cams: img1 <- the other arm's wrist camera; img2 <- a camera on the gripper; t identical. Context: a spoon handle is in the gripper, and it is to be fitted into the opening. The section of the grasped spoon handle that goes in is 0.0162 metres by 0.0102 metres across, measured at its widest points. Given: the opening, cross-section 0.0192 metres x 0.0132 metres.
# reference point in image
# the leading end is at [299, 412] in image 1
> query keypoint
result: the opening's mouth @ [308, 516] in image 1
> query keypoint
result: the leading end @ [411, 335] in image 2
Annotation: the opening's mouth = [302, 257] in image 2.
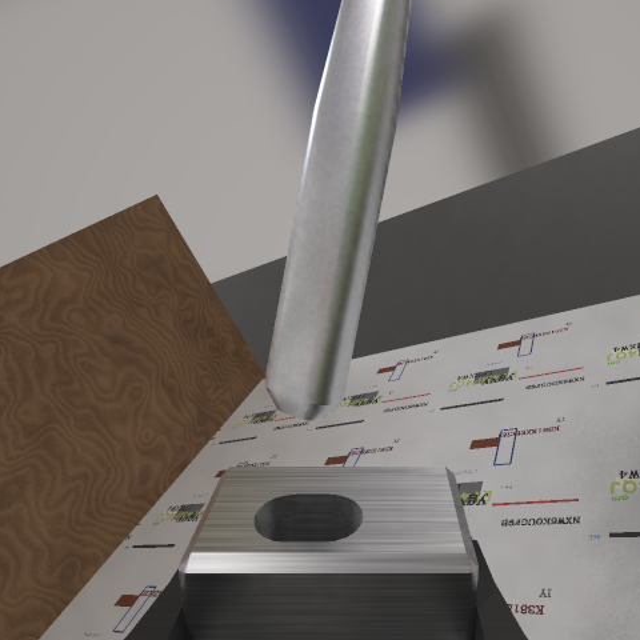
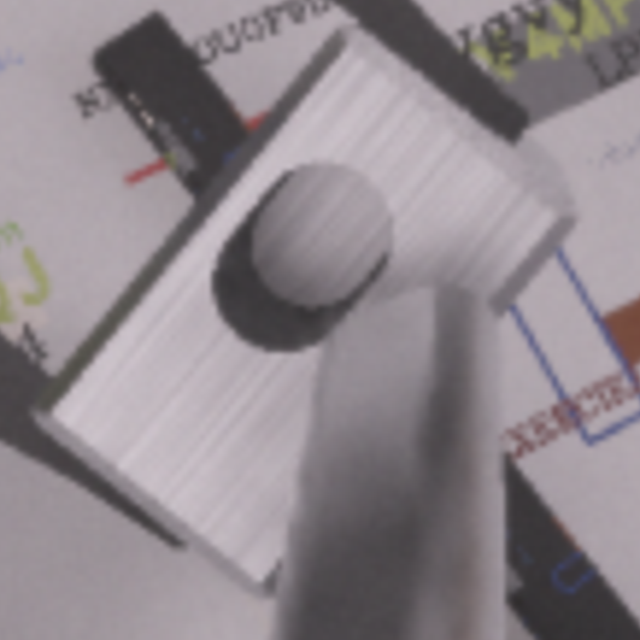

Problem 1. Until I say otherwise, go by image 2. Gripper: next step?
Swing the spoon handle's tail end 14 degrees toward the top of the picture, pivoting on its leading end. Twist it 28 degrees counterclockwise, as seen from its tail end. Move the spoon handle 0.0107 m left and 0.0053 m toward the top of the picture. Then push it straight in.
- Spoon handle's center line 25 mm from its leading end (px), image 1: [323, 283]
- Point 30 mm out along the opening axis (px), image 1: [303, 356]
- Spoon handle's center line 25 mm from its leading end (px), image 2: [400, 458]
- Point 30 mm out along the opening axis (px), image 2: [271, 295]
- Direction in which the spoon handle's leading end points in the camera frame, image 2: [0.00, -0.27, 0.96]
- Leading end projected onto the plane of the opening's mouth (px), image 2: [417, 314]
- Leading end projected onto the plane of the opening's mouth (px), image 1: [302, 479]
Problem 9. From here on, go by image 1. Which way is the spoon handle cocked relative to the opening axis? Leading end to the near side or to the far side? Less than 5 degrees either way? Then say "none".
Near side
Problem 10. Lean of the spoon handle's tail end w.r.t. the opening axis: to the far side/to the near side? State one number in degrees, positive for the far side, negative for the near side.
8
